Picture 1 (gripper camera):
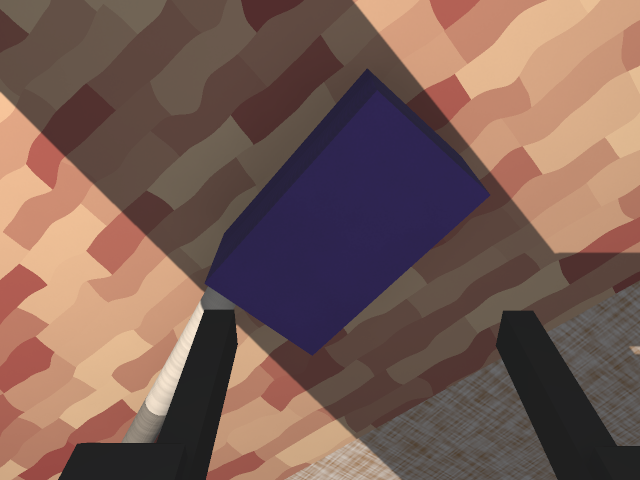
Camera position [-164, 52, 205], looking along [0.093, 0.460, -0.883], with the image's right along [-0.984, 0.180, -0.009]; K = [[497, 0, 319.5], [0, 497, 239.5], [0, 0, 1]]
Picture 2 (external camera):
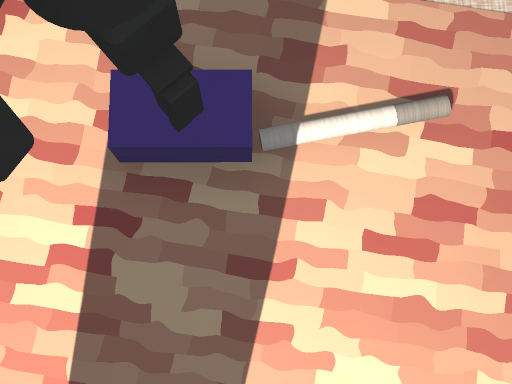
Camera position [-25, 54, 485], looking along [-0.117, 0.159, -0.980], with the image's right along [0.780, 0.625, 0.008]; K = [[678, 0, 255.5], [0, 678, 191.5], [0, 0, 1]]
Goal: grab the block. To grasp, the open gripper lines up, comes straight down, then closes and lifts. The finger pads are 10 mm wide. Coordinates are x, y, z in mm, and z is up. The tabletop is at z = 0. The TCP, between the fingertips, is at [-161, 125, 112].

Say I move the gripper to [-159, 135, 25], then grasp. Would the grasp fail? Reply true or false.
true

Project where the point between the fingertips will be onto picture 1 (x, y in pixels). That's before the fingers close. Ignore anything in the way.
[350, 211]

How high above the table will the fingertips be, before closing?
25 mm

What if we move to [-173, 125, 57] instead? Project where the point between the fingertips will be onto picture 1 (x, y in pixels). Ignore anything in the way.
[391, 215]

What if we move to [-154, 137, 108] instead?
[345, 357]
